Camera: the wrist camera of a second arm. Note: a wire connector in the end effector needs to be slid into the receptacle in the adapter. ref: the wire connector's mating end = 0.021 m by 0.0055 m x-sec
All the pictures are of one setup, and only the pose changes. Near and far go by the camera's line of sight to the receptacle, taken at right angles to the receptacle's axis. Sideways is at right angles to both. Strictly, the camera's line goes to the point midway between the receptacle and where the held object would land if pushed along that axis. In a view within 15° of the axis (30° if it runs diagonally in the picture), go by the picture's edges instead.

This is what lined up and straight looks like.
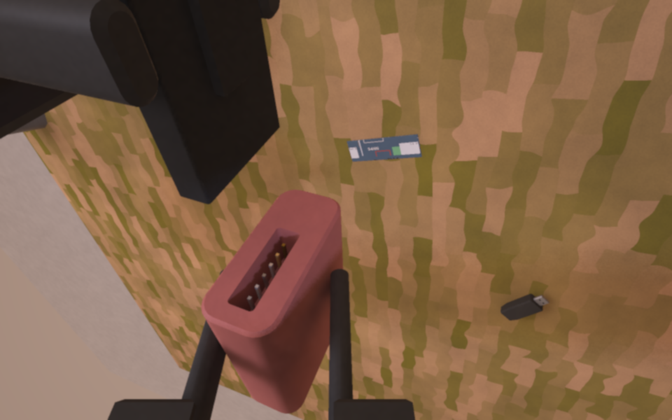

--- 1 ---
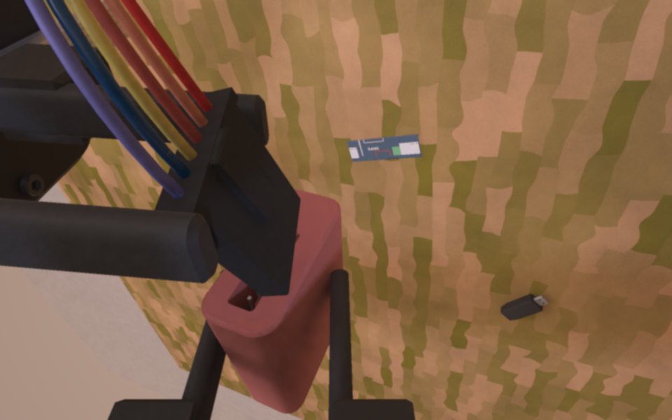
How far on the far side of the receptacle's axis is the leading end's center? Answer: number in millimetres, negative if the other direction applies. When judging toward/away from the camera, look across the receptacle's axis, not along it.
-3.2

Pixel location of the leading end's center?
(282,244)

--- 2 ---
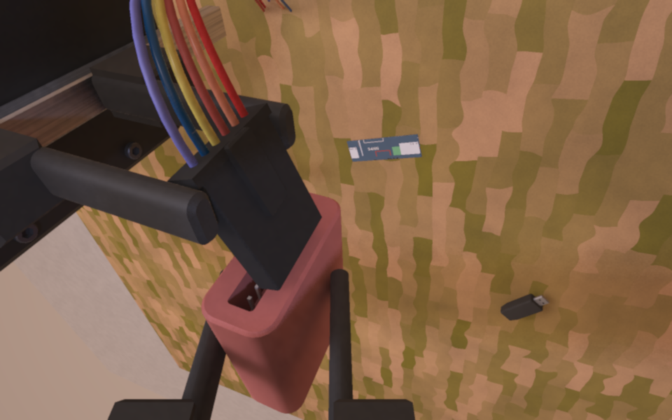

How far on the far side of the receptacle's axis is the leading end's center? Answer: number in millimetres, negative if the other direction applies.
0.3

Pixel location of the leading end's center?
(293,250)

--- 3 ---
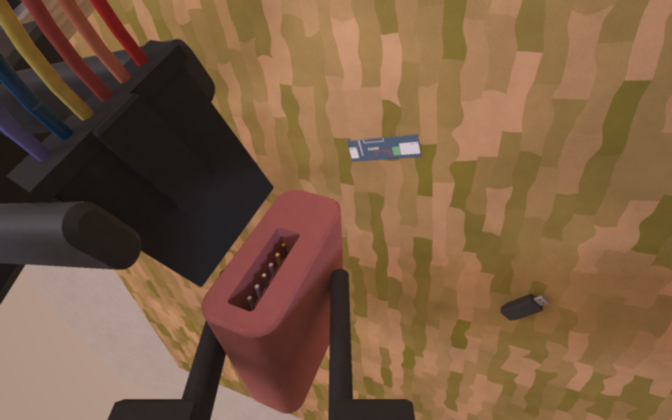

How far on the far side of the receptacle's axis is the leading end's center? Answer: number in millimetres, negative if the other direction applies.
-3.6

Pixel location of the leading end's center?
(230,230)

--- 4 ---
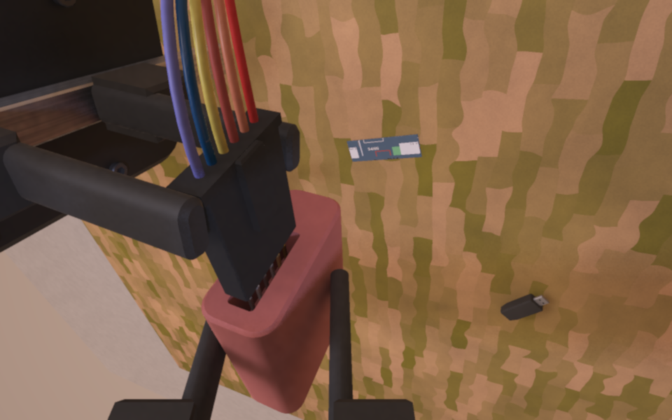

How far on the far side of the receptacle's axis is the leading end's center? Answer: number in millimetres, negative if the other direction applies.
0.1

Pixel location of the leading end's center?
(263,257)

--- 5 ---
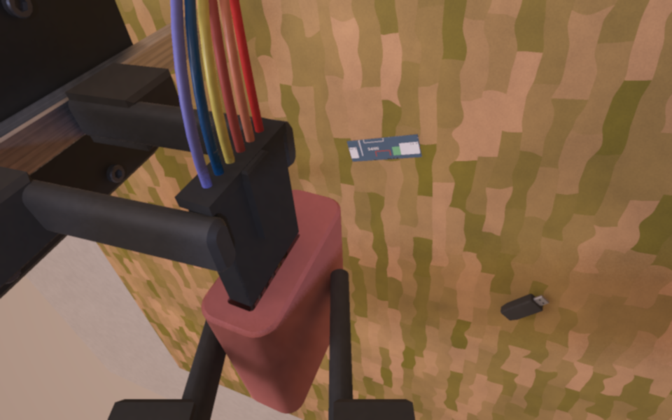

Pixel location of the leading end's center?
(266,262)

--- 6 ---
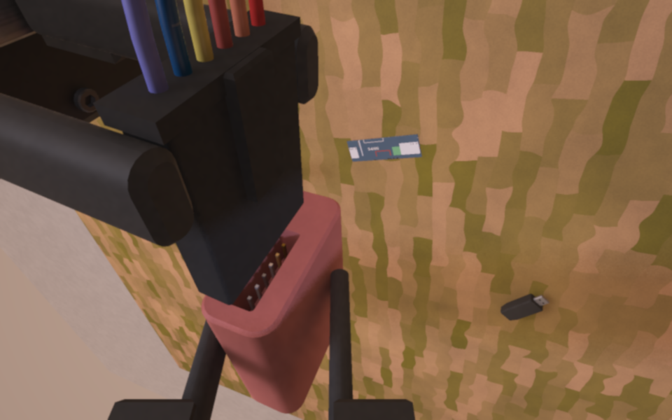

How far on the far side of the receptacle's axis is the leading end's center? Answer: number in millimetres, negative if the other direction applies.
-12.9

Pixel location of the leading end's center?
(256,242)

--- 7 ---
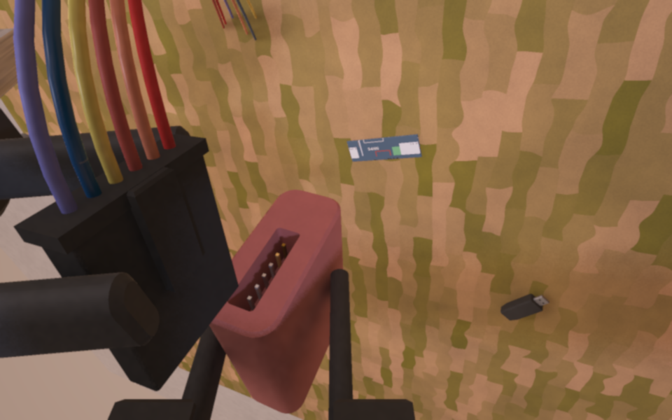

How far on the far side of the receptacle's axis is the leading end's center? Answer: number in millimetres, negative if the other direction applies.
-12.6

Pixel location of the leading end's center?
(190,328)
